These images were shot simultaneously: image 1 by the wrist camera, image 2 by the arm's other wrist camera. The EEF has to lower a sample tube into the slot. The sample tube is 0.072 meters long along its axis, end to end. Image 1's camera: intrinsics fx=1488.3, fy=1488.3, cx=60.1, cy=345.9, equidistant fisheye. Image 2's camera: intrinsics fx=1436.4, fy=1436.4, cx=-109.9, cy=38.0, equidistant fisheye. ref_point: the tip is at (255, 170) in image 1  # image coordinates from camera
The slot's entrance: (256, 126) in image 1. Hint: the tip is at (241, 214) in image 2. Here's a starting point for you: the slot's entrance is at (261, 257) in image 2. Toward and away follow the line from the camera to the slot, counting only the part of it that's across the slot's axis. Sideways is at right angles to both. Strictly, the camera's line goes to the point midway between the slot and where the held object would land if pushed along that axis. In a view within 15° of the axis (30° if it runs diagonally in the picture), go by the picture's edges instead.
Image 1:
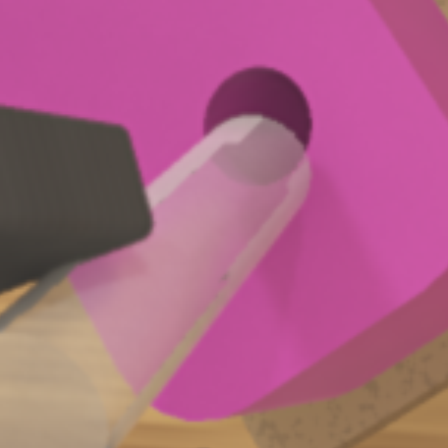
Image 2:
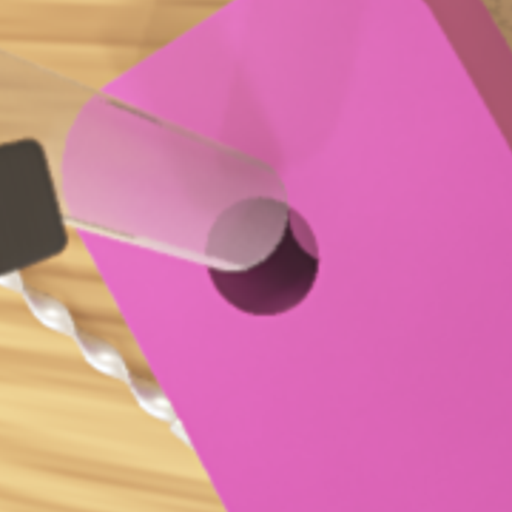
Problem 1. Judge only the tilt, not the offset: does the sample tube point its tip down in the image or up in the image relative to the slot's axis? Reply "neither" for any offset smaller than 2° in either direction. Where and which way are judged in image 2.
Down
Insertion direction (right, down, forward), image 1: [0.54, -0.04, 0.84]
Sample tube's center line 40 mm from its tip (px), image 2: (25, 137)
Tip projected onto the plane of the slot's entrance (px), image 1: (268, 172)
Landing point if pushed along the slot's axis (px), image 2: (250, 209)
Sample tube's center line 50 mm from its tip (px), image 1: (118, 316)
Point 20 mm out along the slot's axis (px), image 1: (173, 108)
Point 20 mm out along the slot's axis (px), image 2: (199, 292)
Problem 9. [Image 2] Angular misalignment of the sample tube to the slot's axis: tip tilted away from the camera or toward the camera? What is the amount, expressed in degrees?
Toward, 1°
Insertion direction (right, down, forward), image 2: [0.55, -0.04, 0.84]
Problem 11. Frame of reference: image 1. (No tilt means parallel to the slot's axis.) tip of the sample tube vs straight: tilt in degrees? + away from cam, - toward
+15°
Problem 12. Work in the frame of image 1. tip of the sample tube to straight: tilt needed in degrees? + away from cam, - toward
-15°
